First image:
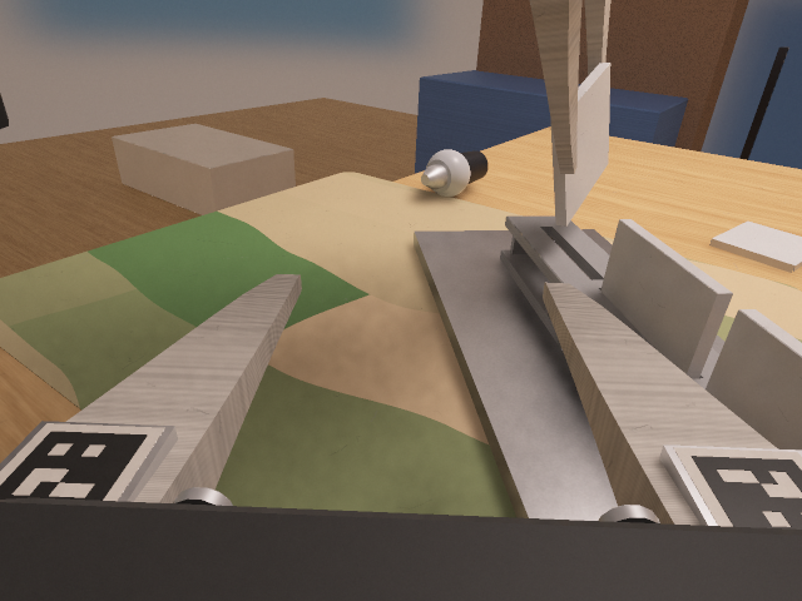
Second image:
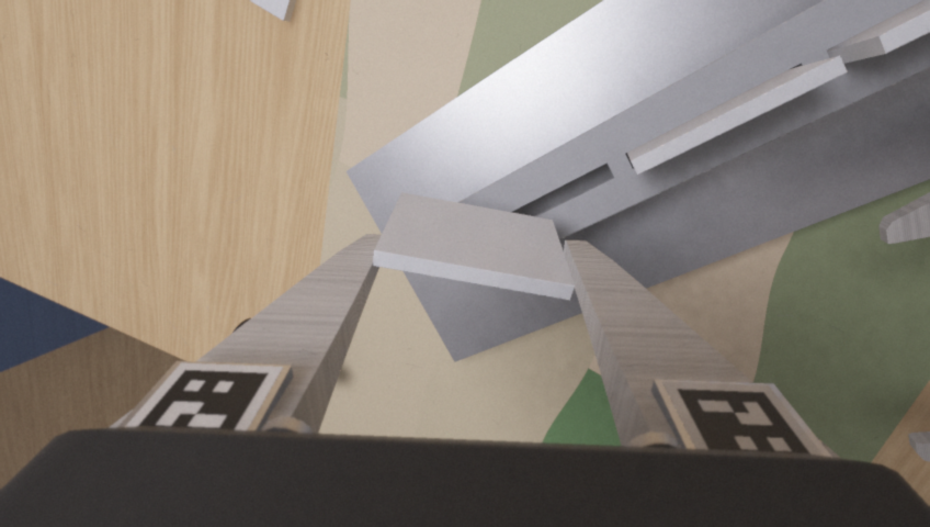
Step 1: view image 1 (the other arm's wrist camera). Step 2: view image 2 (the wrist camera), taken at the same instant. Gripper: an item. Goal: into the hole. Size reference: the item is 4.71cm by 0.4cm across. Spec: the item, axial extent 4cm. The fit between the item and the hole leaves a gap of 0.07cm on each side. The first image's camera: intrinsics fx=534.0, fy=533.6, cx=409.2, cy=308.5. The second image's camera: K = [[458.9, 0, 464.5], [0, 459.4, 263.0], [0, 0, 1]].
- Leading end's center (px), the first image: [583, 192]
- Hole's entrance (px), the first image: [569, 250]
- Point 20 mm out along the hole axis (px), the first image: [580, 199]
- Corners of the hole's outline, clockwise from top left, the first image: [539, 226], [552, 226], [605, 279], [590, 280]
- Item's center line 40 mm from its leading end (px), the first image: [582, 89]
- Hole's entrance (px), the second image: [541, 205]
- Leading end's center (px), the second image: [476, 212]
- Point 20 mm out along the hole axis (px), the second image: [531, 217]
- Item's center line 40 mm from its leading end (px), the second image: [474, 275]
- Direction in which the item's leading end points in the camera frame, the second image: [0.03, -0.47, 0.88]
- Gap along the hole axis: 17.2 mm
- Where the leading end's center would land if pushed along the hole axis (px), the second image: [490, 202]
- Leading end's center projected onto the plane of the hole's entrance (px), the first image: [574, 234]
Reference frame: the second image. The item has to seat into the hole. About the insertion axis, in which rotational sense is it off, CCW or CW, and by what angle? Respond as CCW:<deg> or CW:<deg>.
CW:42
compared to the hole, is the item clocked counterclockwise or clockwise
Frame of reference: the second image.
clockwise
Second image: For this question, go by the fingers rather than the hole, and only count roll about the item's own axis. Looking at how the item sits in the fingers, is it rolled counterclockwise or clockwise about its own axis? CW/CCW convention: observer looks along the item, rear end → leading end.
Clockwise
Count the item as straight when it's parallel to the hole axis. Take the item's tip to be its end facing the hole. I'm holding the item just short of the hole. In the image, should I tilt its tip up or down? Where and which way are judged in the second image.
Down
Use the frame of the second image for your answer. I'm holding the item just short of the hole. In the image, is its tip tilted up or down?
Up
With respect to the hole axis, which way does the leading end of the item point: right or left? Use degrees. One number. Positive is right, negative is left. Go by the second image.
-15
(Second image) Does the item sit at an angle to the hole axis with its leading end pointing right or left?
Left
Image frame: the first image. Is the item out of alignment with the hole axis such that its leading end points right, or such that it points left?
Right
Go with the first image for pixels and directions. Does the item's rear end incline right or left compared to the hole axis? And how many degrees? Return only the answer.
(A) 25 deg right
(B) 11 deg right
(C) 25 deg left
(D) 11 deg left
D
